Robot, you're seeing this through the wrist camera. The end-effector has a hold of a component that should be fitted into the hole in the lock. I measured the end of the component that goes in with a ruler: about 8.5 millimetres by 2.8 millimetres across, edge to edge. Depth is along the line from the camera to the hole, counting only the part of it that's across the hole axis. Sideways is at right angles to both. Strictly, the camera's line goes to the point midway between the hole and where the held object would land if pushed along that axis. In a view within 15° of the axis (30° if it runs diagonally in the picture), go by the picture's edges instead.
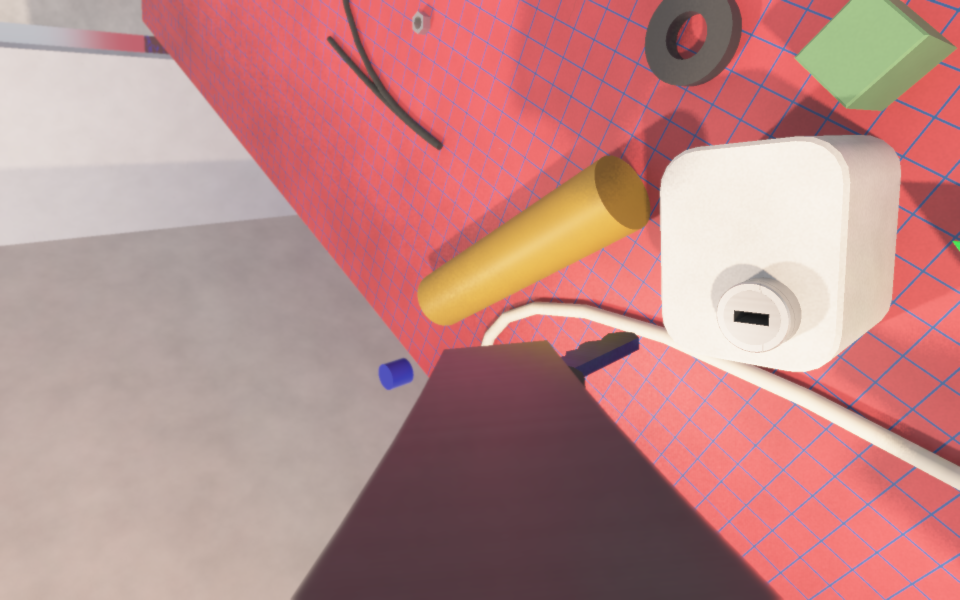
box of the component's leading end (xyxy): [624, 331, 634, 344]
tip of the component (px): (629, 337)
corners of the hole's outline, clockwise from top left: (733, 310), (769, 314), (769, 326), (733, 321)
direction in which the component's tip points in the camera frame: [0.71, -0.20, 0.67]

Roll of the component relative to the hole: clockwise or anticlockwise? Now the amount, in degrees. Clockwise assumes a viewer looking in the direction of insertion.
anticlockwise, 1°
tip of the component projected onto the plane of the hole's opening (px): (713, 302)

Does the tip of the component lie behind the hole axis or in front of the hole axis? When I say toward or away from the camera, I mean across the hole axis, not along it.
behind
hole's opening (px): (751, 318)
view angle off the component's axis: 35°

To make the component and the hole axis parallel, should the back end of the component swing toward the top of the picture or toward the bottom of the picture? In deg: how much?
up, 1°

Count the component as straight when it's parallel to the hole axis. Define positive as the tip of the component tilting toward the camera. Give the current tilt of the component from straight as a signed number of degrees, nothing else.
-2
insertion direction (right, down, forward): [0.74, -0.20, 0.64]
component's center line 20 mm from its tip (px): (576, 362)
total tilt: 2°
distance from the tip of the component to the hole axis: 11 mm
